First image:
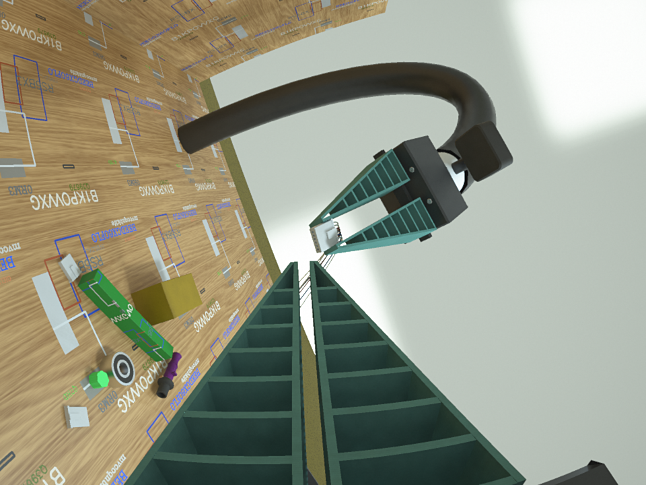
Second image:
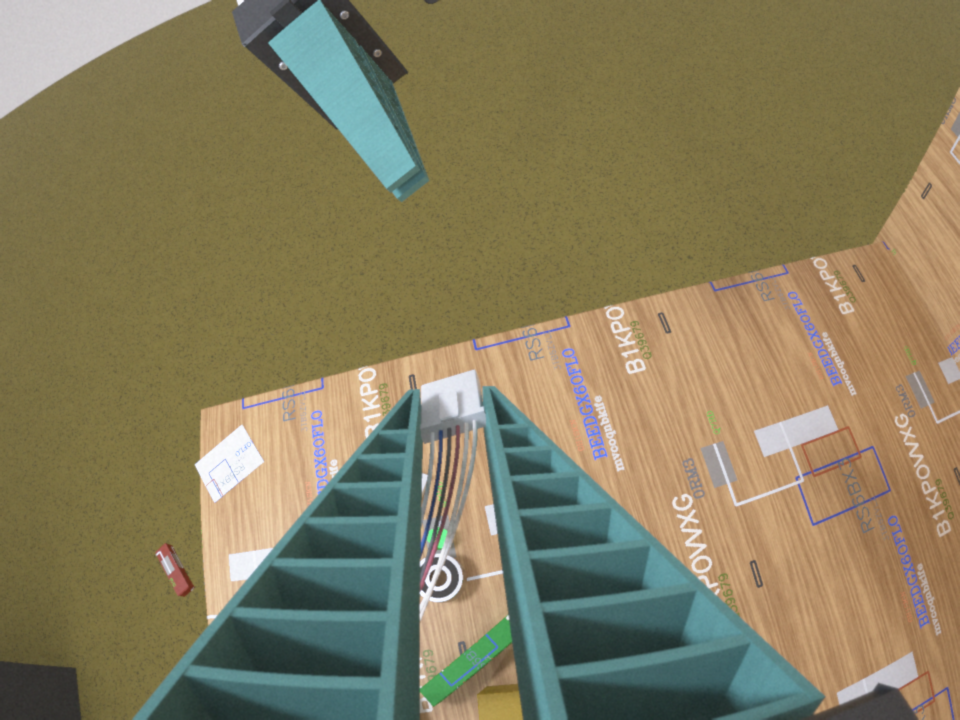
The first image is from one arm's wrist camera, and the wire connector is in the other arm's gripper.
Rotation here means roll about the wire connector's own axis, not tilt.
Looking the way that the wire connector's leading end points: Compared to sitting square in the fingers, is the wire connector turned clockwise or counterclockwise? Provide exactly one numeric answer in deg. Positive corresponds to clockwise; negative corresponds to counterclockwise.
-16
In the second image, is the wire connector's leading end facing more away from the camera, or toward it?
Away
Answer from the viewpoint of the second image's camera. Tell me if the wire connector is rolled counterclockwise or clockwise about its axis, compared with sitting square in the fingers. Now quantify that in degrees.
16 degrees counterclockwise
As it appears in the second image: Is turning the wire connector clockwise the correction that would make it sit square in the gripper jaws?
Yes
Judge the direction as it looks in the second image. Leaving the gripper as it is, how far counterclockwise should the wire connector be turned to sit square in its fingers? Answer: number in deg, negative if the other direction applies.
-16
